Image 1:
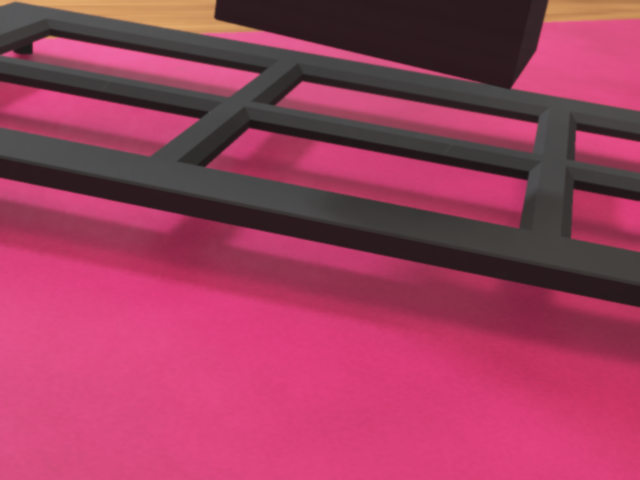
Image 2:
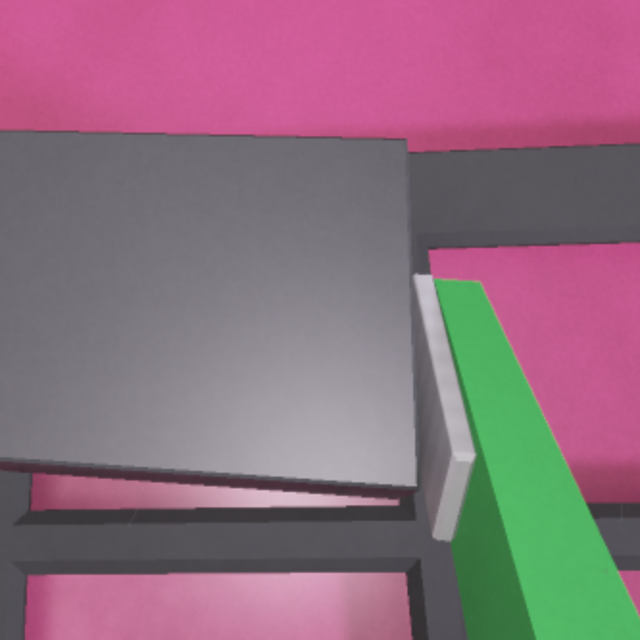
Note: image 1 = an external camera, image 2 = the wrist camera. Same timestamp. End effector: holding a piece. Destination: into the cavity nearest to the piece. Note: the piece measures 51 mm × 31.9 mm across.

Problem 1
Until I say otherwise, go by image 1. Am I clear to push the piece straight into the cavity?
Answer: No. Swing the piece's back end 2.2° left, pivoting on its bottom. Turn it 4.5° counterclockwise, as seen from its back end. Then push it straight in.
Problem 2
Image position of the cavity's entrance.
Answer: (371, 161)
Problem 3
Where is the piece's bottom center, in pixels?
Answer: (382, 36)
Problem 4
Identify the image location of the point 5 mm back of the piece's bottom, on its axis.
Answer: (387, 8)
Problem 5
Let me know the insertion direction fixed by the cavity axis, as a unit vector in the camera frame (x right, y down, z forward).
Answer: [-0.13, 0.92, 0.37]
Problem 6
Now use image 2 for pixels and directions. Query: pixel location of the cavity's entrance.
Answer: (207, 373)
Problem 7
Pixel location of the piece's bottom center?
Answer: (206, 356)
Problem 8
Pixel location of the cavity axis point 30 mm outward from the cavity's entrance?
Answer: (191, 351)
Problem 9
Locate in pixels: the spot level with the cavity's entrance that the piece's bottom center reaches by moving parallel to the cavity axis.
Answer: (217, 372)
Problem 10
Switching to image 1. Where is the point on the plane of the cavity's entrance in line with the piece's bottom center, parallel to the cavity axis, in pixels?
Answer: (363, 159)
